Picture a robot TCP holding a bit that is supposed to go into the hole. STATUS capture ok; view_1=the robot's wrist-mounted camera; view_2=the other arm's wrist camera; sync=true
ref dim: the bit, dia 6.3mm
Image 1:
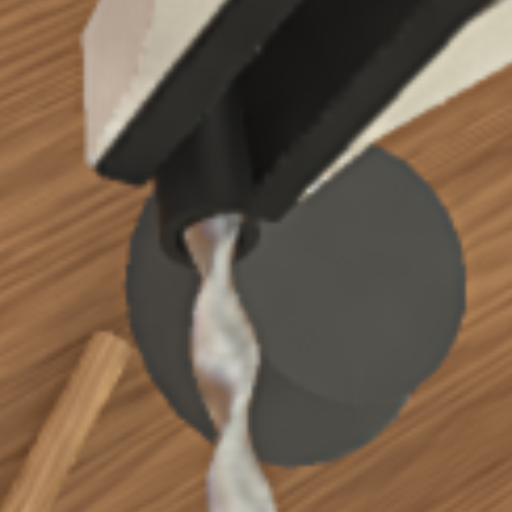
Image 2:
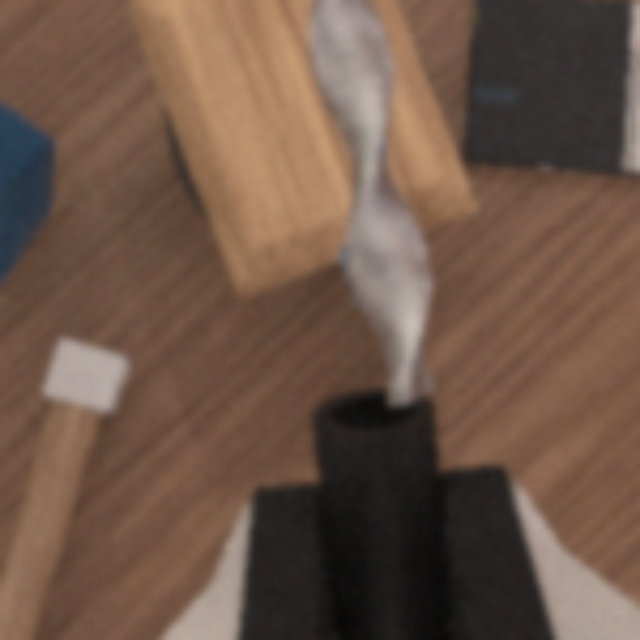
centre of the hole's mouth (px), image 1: (210, 238)
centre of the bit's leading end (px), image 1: (211, 225)
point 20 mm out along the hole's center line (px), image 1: (231, 404)
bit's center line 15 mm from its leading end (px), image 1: (226, 369)
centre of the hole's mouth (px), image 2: (373, 411)
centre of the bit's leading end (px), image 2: (411, 395)
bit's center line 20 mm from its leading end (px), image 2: (366, 142)
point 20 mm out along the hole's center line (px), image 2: (351, 175)
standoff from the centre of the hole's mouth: 3.4 mm
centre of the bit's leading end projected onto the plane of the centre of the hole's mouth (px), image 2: (415, 435)
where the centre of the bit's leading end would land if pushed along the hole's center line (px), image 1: (208, 198)
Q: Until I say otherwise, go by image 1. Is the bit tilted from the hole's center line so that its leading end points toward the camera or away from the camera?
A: toward
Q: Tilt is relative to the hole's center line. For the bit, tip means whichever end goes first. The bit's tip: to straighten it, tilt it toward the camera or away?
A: Away, by 11°.
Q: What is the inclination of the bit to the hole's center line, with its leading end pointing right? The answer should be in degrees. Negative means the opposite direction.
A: 1
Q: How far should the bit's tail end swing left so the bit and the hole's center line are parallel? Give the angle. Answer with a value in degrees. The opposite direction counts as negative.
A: -1
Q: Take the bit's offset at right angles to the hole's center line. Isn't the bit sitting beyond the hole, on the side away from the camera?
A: No
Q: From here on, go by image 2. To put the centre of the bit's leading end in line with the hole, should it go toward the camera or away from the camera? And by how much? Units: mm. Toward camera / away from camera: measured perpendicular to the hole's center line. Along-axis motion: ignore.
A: 5.4 mm away
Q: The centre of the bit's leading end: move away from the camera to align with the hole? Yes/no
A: yes
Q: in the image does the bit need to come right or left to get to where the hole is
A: left
